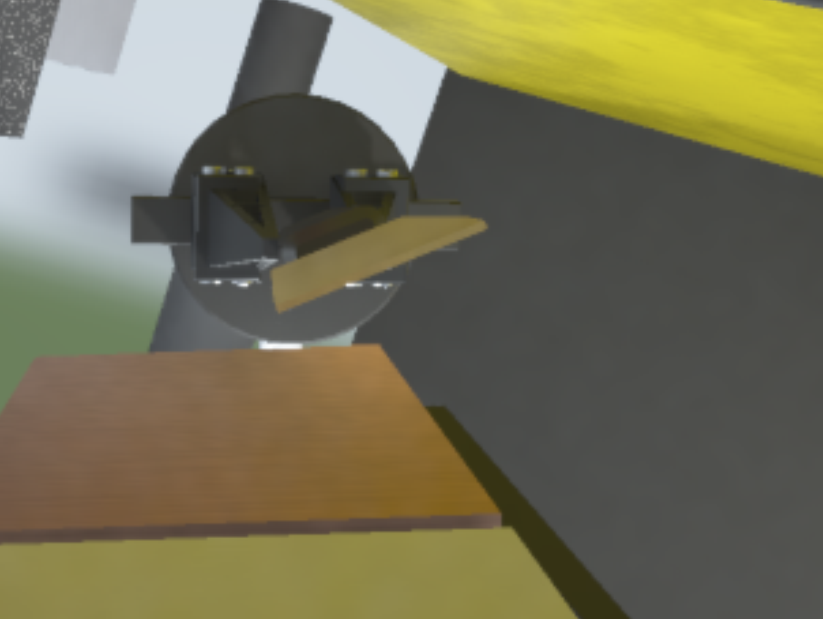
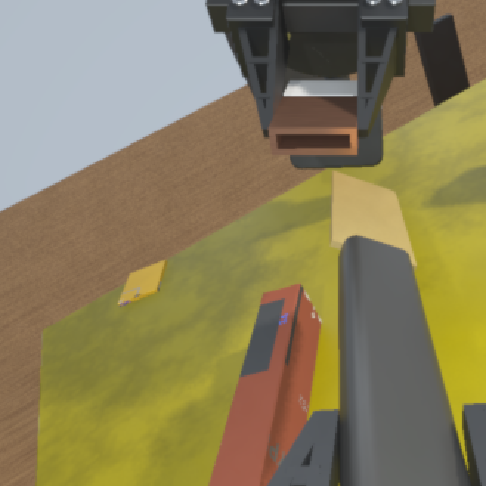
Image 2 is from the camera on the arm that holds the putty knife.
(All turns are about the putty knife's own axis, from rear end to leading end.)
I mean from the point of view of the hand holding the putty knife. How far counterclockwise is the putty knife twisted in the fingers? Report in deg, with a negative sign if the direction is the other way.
-23.4
